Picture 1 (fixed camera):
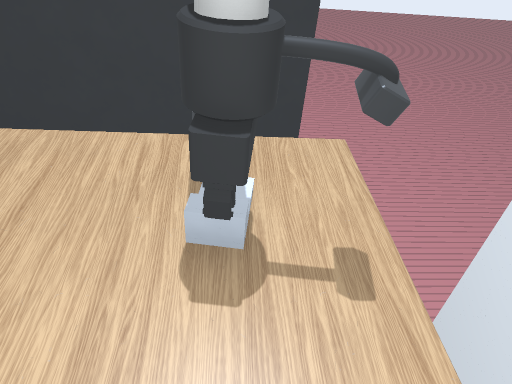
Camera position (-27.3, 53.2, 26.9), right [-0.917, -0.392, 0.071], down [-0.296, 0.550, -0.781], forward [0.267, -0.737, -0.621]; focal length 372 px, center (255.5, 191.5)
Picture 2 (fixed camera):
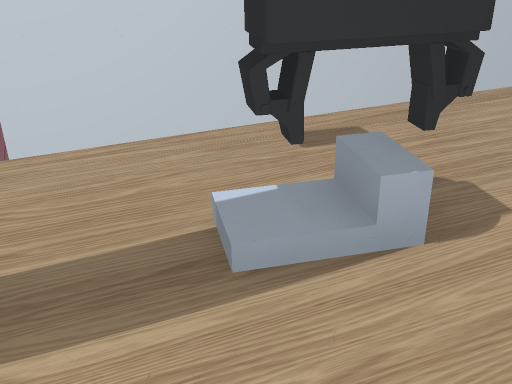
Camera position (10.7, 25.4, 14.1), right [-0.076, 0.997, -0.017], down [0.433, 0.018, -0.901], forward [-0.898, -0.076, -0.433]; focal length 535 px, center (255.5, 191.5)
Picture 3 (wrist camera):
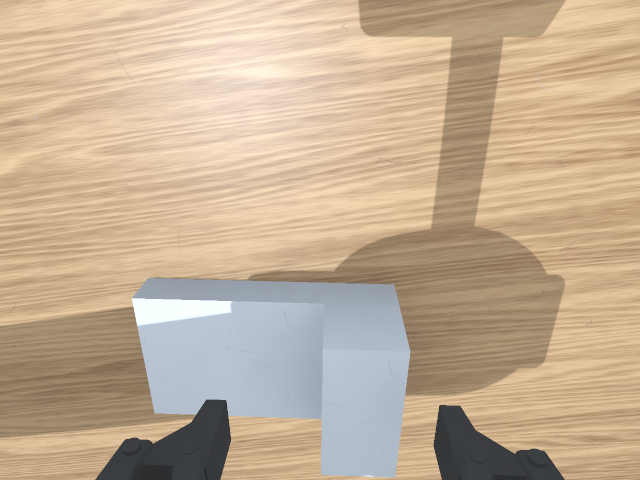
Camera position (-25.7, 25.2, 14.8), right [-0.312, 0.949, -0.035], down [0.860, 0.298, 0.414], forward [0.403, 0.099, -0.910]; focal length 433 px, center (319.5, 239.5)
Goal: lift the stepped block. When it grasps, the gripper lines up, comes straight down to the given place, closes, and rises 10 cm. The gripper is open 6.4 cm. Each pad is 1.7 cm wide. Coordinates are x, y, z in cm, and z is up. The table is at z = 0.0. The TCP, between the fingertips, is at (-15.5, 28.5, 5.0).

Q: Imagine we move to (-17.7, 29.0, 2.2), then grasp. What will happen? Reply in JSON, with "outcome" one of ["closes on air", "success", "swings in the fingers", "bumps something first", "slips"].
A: {"outcome": "success"}
